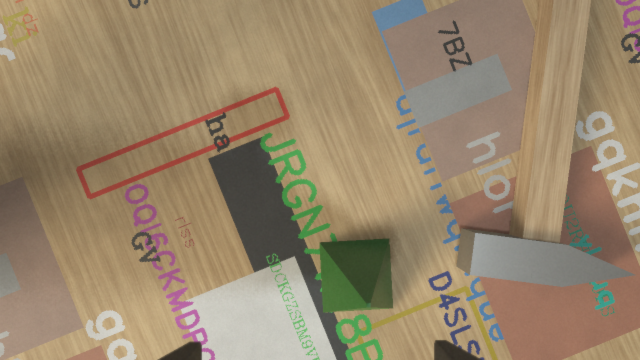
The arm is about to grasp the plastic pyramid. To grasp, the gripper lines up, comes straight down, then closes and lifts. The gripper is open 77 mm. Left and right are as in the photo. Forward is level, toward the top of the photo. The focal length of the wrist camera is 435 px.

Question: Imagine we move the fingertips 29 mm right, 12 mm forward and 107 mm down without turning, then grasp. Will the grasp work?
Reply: No
